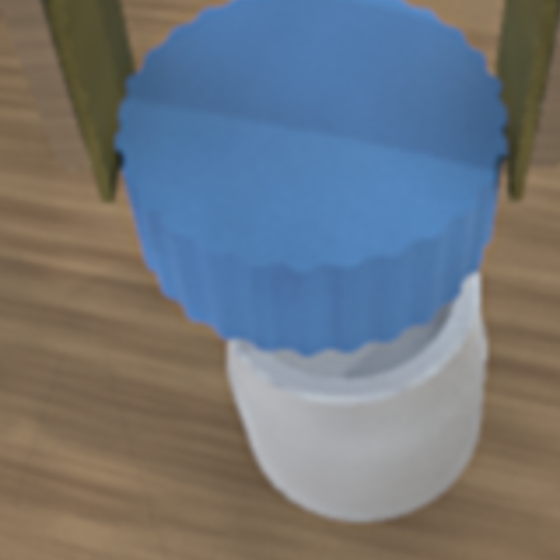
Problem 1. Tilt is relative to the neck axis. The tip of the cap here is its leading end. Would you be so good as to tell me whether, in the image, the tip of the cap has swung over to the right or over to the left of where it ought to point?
It has swung 4° over to the left.

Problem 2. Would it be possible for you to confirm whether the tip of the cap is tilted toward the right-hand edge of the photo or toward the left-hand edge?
It is tilted toward the left-hand edge.

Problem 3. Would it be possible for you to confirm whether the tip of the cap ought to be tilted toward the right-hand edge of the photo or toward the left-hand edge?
It ought to be tilted toward the right-hand edge.

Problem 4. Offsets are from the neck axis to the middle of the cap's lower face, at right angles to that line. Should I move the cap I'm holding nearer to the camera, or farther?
I should move it farther.

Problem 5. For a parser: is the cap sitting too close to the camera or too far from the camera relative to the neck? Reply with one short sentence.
It is too close to the camera.

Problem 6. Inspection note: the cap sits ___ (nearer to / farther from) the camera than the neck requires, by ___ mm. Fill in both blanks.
Nearer to, 5 mm

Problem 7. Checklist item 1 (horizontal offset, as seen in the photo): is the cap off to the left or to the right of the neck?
Left
